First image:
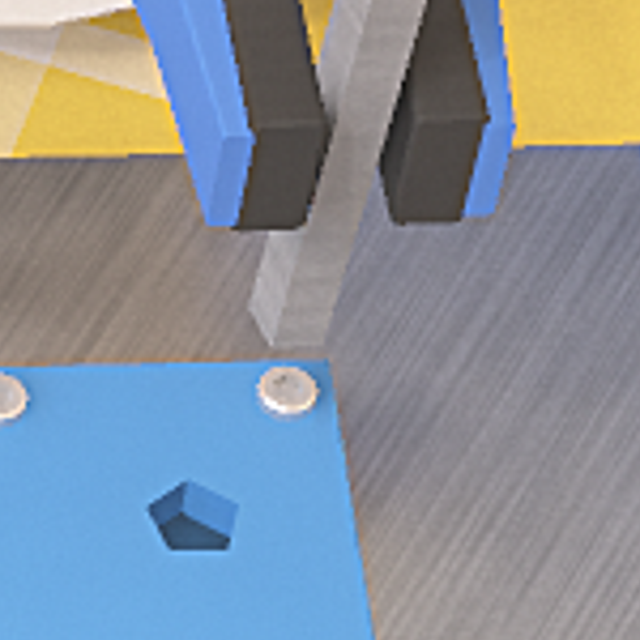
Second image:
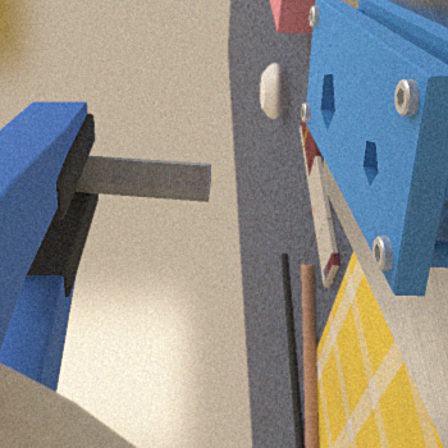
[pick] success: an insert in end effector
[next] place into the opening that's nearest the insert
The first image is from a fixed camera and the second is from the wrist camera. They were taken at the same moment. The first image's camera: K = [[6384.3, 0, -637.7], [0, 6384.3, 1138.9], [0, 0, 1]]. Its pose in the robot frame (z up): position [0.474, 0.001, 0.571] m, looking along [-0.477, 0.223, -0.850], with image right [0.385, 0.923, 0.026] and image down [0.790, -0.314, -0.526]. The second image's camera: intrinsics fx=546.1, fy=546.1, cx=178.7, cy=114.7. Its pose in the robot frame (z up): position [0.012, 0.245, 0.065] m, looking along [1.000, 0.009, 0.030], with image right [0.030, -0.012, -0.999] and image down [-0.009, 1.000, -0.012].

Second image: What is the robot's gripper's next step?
Swing the insert's tail end 3° down in the image and 6° towards the camera, pivoting on its tip. Shift the insert 4.7 mm up in the image and 2.5 mm towards the camera. Then slide it straight in.
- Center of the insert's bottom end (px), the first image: (291, 316)
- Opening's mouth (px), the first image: (194, 518)
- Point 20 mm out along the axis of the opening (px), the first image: (220, 401)
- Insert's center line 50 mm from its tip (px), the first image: (375, 30)
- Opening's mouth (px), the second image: (370, 161)
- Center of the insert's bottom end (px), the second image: (209, 181)
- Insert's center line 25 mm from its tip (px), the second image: (98, 173)
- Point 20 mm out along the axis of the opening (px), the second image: (276, 160)
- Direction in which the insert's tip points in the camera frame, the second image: [0.99, 0.05, -0.13]
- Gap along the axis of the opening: 34.1 mm
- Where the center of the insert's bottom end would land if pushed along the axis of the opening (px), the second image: (367, 183)
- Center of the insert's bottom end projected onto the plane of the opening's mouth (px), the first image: (244, 518)
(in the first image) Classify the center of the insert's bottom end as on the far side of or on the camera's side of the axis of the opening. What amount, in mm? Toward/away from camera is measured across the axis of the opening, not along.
Far side, 1.4 mm
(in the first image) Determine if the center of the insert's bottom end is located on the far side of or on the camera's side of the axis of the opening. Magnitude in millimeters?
Far side, 1.4 mm
